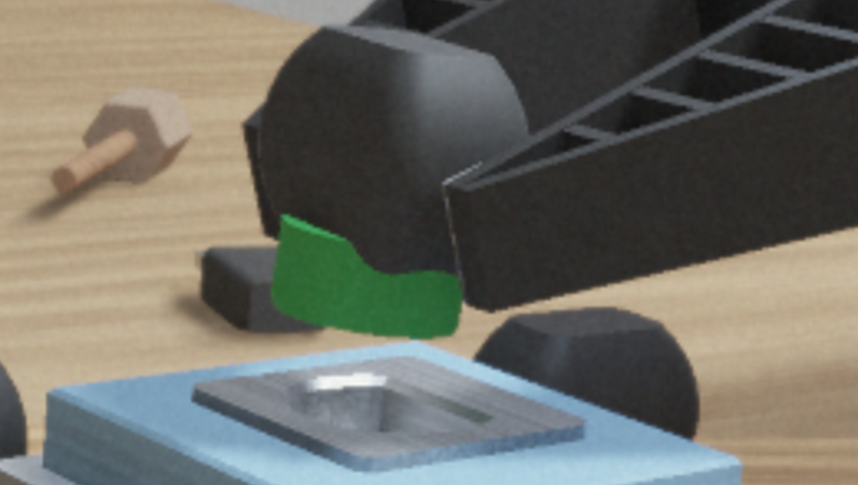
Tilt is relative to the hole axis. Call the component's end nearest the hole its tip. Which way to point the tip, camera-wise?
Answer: Away from the camera.

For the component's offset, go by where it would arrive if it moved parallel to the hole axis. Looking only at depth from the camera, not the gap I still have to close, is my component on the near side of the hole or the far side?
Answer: It's on the near side.

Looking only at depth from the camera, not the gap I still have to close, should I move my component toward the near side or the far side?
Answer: Toward the far side.

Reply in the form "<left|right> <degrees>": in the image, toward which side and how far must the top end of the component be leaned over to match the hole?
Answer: left 4

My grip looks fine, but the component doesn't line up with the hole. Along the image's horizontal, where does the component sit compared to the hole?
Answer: To the left of it.

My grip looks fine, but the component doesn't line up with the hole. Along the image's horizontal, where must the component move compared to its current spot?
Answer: To the right of it.

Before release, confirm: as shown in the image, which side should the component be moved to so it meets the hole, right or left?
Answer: Right
